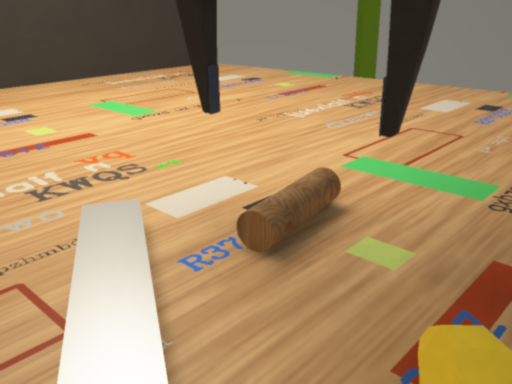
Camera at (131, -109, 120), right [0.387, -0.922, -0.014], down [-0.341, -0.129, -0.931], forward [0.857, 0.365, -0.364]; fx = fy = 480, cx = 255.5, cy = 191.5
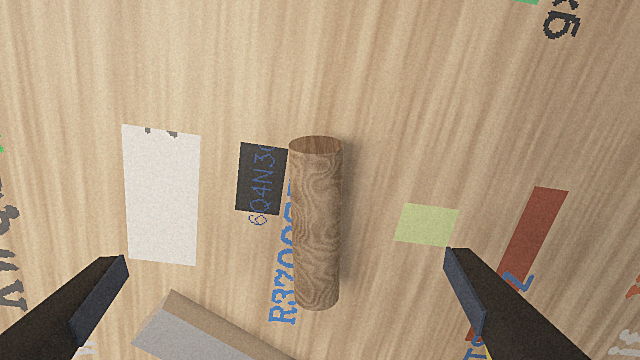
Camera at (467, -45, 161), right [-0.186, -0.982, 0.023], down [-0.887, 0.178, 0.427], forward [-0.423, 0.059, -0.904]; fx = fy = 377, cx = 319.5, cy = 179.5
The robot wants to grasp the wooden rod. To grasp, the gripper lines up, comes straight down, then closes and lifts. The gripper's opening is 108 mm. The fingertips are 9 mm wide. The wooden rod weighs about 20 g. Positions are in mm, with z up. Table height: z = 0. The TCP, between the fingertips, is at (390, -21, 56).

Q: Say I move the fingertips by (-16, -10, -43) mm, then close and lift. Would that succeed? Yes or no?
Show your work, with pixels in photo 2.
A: Open fingertips: (203, 230) and (437, 225)
Their height above the table: 13 mm
Way in: clear.
The fingers overlap it by 10 mm from their tips.
Width at the pads: 22 mm
Once gripped, the pads press on it about 15° from head-on.
Weight: about 20 g
Center of mass: (316, 226), 0 mm horizontally from the middle of where it's gripped
The pads can hold that.
Answer: Yes

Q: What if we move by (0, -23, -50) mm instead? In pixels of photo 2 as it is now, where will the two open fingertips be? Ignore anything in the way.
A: (222, 186) and (458, 182)
